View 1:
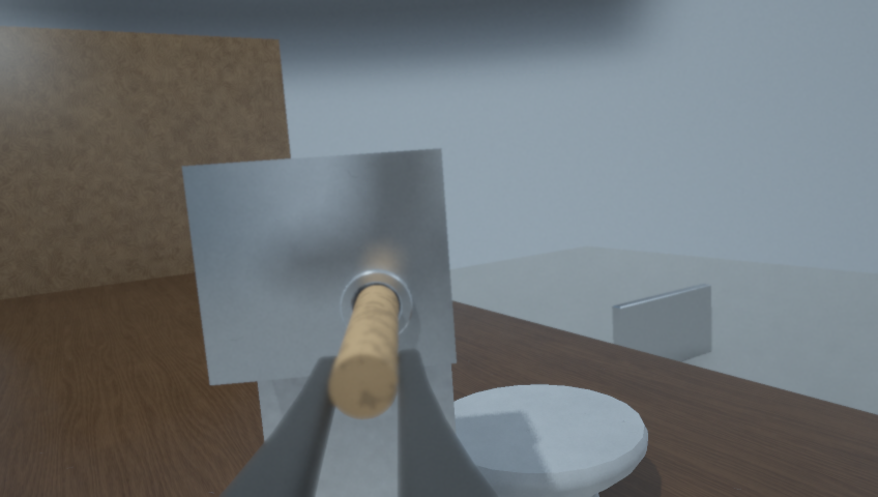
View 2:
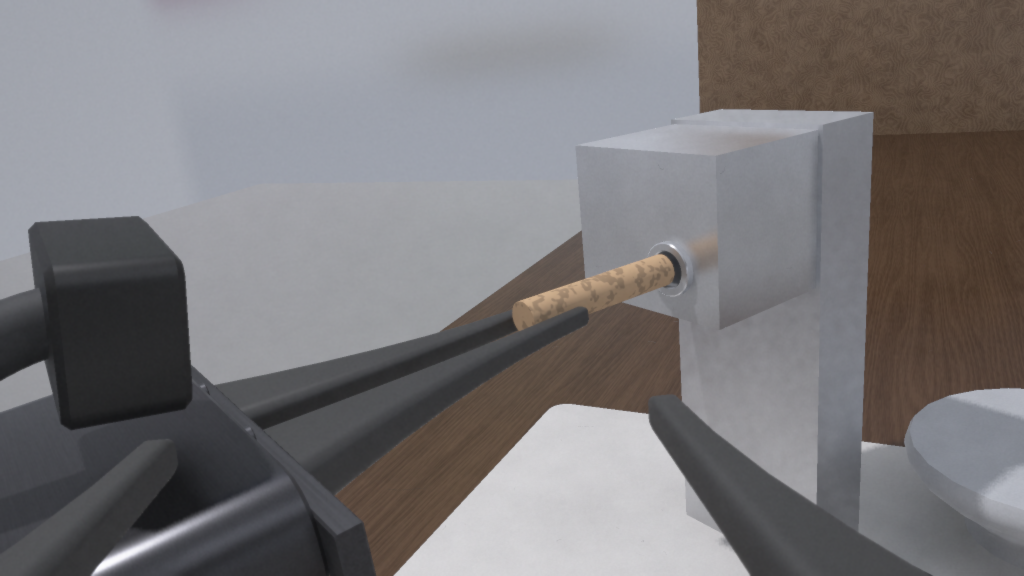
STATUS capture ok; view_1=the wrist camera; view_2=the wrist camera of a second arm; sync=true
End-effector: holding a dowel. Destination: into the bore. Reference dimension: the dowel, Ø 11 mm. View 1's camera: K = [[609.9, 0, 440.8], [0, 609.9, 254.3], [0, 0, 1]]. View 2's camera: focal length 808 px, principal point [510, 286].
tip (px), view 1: [377, 306]
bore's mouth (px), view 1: [376, 307]
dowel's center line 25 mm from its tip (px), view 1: [372, 331]
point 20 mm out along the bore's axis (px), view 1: [373, 325]
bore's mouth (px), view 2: [666, 269]
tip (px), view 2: [662, 269]
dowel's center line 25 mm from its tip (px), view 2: [608, 288]
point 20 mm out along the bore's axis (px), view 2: [624, 284]
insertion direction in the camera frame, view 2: [0.80, -0.26, 0.55]
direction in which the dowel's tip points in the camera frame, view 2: [0.80, -0.26, 0.54]
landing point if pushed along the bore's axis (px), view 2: [667, 268]
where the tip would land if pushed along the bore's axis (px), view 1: [377, 304]

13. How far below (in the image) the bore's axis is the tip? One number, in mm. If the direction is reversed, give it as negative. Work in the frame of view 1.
-0.7

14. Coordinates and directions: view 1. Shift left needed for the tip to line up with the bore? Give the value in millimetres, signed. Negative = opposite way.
0.3

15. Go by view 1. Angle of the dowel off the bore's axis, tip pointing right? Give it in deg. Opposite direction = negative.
0

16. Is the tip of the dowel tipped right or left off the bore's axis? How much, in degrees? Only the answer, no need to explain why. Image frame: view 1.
0 deg
